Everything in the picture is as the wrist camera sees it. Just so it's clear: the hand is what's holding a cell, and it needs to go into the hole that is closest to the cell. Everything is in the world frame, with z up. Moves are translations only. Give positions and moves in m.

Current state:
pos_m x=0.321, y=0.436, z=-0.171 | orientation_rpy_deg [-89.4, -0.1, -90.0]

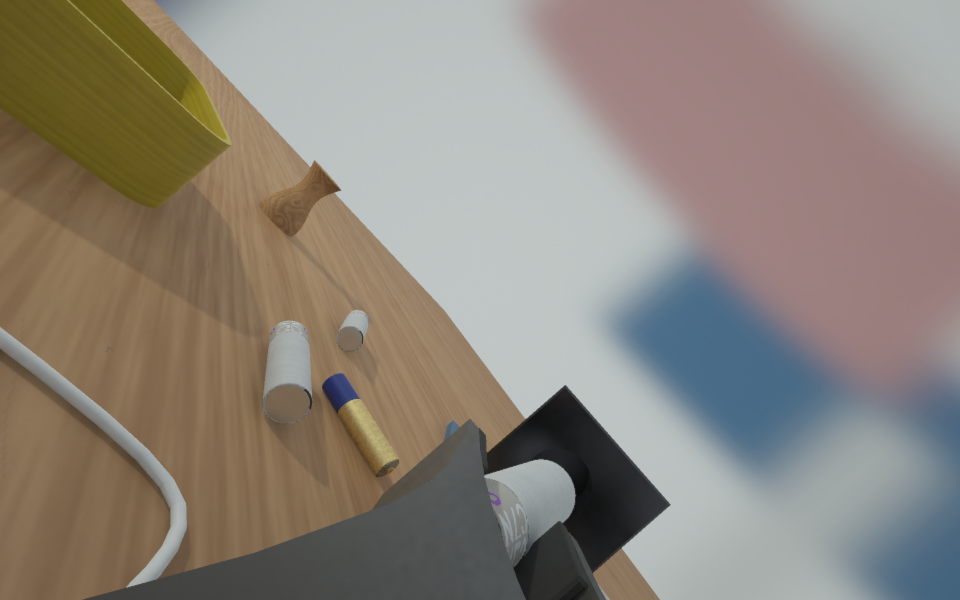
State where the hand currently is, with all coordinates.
x=0.321, y=0.436, z=-0.171
